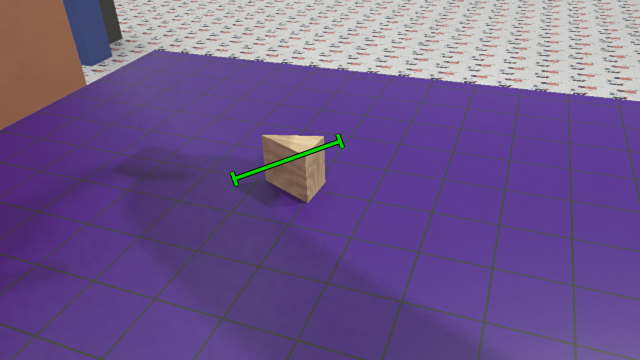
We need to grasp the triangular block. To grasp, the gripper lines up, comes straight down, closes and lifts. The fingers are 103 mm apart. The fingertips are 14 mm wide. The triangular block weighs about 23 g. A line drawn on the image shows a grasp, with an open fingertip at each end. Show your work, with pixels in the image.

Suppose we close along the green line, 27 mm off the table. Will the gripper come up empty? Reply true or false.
Open fingertips: [234, 178] and [340, 141]
Way in: clear.
The fingers overlap it by 18 mm from their tips.
Width at the pads: 20 mm
Once gripped, the pads press on it about 20° from head-on.
Weight: about 23 g
Center of mass: [298, 165], 7 mm horizontally from the middle of where it's gripped
The pads can hold that.
Answer: false
